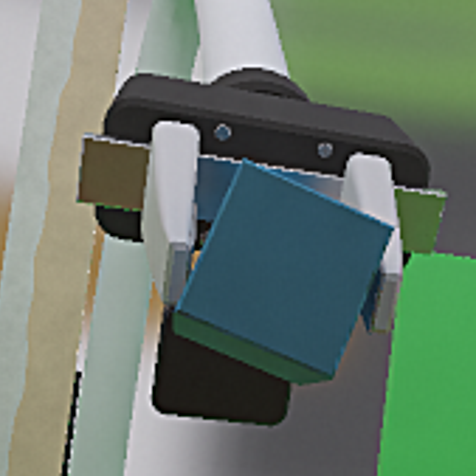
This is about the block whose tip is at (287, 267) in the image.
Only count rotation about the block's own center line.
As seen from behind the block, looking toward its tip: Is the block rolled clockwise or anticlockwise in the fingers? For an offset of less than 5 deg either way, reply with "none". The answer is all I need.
Anticlockwise
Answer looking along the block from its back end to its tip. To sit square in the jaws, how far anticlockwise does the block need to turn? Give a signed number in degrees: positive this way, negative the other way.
-16.1
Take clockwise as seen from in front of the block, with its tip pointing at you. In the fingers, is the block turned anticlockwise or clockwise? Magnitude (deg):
Clockwise, 16.1 deg
